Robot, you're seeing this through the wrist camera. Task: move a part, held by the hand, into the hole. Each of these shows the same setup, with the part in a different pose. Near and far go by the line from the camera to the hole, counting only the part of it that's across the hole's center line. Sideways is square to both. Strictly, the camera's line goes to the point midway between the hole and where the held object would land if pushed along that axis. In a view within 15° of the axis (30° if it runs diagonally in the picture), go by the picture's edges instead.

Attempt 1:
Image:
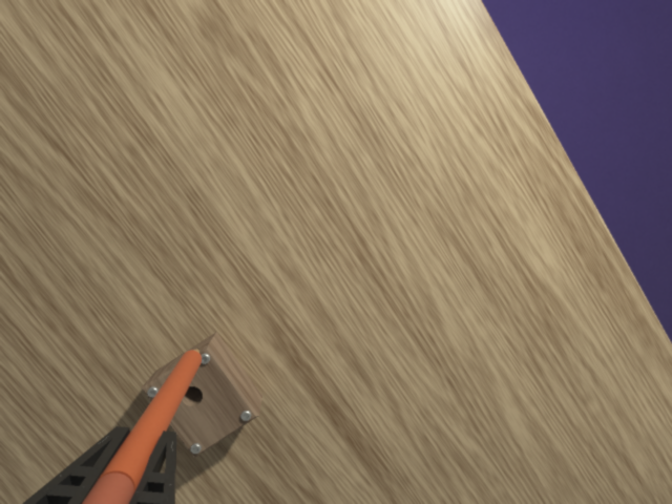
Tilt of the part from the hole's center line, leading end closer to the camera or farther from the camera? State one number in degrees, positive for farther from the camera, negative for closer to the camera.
3
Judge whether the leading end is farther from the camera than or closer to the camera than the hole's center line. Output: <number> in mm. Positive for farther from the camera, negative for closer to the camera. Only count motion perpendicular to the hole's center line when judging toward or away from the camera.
-30.0
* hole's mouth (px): (192, 396)
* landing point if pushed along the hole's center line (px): (200, 344)

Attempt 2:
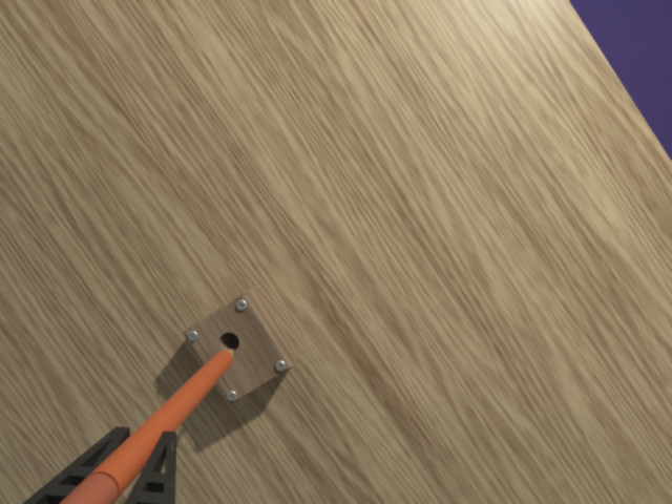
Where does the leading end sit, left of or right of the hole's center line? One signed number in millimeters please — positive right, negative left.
5.9
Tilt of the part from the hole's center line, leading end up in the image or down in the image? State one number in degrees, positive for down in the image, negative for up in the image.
0
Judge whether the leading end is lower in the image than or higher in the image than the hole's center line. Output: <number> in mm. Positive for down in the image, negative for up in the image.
0.7
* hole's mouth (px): (229, 342)
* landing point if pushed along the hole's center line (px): (238, 343)

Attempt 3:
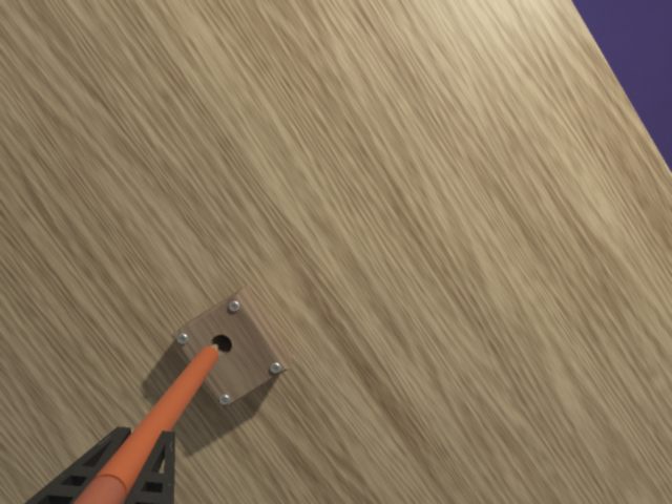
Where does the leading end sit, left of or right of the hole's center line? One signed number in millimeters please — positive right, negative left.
-1.8
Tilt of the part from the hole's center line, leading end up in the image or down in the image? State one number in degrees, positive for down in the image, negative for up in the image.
0
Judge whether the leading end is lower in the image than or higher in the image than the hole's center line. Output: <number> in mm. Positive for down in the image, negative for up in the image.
-1.0
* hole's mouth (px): (221, 345)
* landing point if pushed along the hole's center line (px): (218, 343)

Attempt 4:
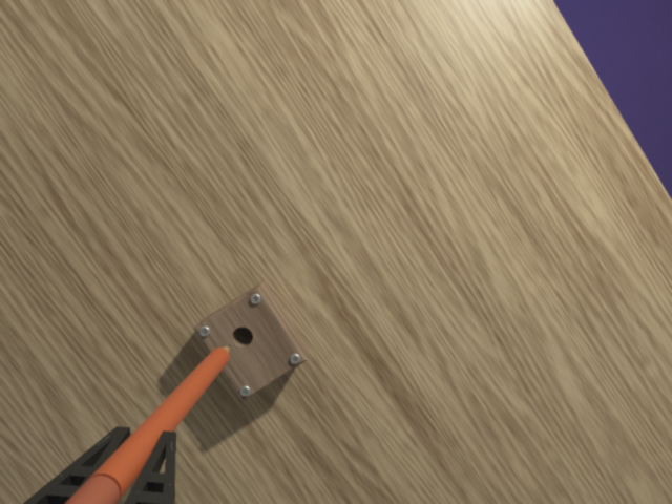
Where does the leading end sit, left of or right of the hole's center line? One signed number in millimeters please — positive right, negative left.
-6.0
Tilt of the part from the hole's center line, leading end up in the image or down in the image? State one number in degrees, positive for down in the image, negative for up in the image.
-2
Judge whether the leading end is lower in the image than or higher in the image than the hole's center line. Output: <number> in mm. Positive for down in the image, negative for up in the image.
2.8
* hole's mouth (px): (242, 337)
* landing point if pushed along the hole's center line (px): (232, 341)

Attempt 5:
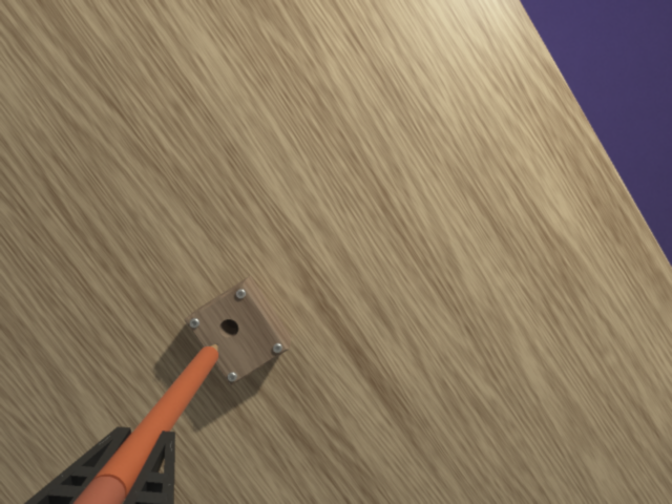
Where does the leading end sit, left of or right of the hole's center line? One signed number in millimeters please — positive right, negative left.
0.0
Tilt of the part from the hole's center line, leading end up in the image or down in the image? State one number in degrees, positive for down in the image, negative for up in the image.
0
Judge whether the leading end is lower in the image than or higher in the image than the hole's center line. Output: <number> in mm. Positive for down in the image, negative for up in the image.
0.0
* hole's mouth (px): (229, 328)
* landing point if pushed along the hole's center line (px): (229, 328)

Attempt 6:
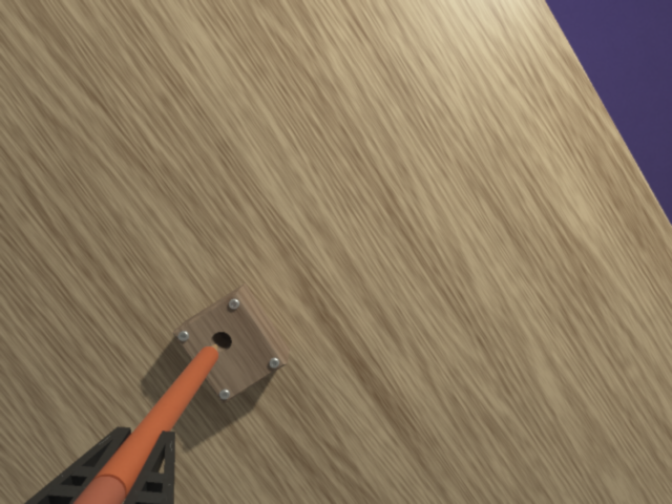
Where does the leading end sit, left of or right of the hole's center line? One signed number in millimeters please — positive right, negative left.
-0.1
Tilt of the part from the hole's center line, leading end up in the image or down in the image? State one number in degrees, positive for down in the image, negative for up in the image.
0
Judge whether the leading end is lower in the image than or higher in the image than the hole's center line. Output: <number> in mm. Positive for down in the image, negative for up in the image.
-1.6
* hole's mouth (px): (221, 341)
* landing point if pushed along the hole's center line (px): (221, 339)

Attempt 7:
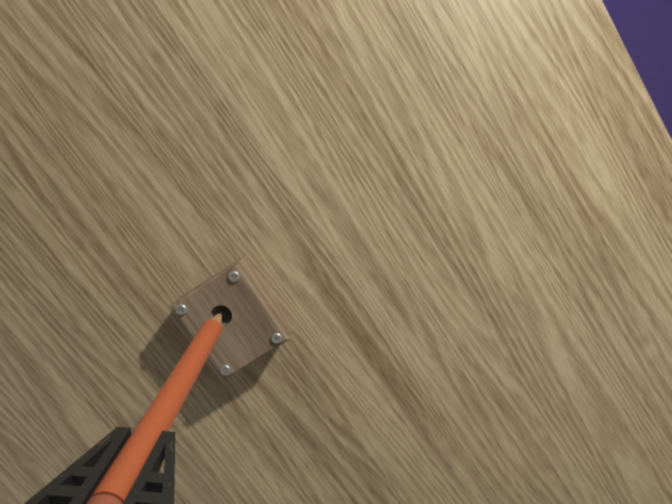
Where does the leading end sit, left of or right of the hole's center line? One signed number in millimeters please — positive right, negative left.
0.4
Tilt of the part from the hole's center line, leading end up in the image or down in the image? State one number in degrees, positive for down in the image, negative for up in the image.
-8
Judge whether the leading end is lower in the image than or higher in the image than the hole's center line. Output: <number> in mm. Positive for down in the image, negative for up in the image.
-2.1
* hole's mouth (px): (221, 315)
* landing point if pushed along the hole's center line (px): (221, 312)

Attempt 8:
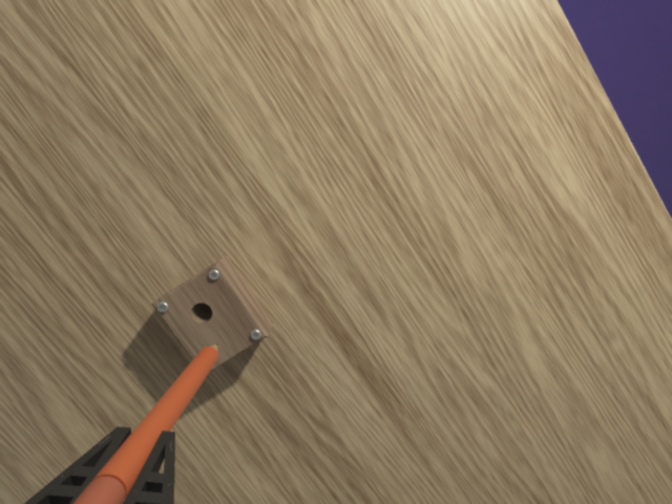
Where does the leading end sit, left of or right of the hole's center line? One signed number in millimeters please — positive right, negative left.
10.5
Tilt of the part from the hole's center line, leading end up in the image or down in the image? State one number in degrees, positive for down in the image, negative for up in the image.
2
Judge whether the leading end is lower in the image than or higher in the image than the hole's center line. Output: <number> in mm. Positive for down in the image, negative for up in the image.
16.2
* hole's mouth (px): (201, 313)
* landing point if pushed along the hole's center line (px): (220, 338)
